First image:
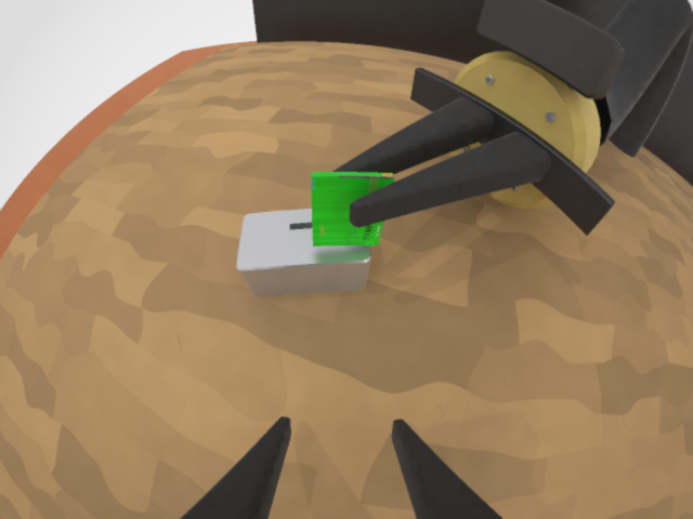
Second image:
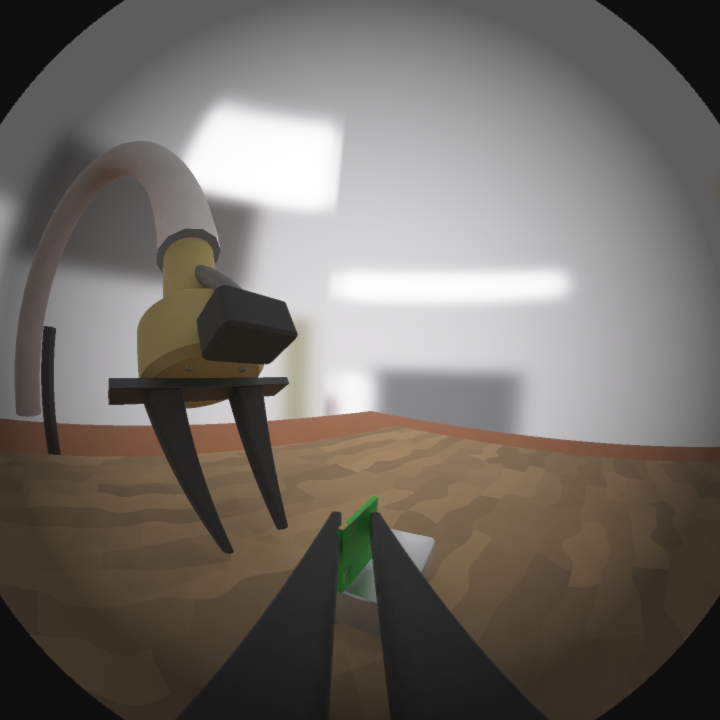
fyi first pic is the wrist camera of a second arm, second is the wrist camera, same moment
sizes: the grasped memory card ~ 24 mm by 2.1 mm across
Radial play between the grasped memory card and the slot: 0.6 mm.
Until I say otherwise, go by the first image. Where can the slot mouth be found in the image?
(320, 224)
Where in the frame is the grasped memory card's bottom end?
(345, 243)
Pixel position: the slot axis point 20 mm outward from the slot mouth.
(318, 187)
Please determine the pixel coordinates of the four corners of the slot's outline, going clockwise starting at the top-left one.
(289, 223), (351, 219), (352, 225), (289, 229)
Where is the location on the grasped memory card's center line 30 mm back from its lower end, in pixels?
(352, 179)
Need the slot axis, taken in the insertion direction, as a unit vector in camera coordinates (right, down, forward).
[-0.02, 0.55, 0.84]
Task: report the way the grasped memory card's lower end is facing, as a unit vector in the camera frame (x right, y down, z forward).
[-0.07, 0.58, 0.81]
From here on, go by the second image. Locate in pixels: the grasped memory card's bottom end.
(356, 573)
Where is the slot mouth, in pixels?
(393, 574)
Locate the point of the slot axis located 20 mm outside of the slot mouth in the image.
(398, 537)
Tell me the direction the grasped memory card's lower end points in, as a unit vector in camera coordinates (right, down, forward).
[-0.05, 1.00, 0.04]
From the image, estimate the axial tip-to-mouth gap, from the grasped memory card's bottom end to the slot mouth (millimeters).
2.5 mm
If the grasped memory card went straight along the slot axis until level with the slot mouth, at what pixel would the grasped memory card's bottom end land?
(355, 578)
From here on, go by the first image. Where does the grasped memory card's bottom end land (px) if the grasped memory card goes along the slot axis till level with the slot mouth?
(345, 247)
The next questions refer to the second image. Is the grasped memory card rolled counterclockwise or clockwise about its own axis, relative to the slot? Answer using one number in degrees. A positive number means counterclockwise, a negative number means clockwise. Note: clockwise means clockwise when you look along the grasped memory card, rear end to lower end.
-1
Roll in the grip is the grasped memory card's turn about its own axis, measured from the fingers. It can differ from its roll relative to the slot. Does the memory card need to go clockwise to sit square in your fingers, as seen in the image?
No
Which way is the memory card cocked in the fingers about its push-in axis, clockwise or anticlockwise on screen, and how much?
clockwise, 30°
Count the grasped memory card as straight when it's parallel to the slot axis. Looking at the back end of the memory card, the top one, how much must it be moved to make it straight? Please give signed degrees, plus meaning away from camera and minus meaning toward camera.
+4°
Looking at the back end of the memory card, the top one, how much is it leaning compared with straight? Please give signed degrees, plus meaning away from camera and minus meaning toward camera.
-4°
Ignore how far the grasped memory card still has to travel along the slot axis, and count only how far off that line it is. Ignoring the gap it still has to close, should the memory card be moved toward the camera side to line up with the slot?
No
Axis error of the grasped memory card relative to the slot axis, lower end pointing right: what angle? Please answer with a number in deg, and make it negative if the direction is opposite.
-1
